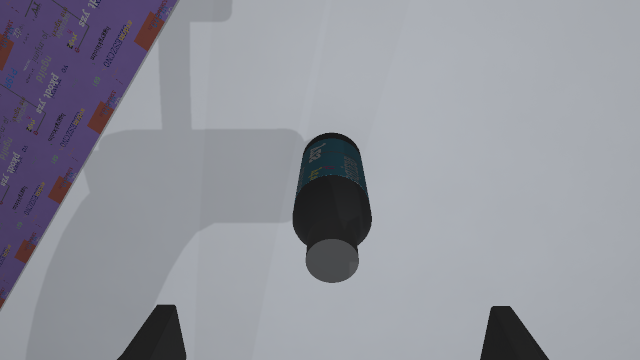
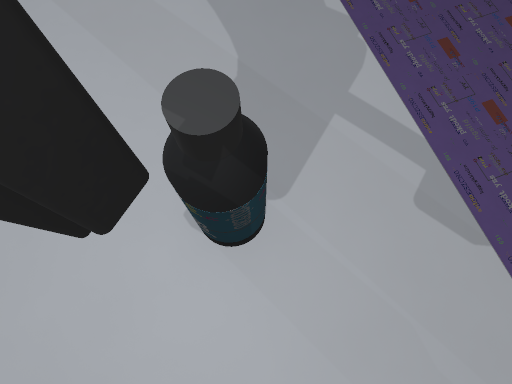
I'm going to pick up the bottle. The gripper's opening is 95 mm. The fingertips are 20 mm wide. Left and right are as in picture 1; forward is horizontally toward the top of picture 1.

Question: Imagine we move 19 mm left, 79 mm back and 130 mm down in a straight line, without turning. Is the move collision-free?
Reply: Yes.
